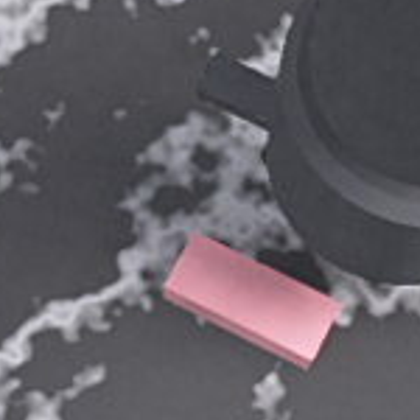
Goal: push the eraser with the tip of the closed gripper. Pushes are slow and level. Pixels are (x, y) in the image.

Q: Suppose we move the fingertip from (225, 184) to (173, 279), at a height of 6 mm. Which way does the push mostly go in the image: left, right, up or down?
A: down

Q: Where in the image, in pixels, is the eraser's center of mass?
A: (251, 300)

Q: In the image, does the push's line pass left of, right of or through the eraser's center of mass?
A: Left of it

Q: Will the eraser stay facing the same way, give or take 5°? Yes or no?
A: No
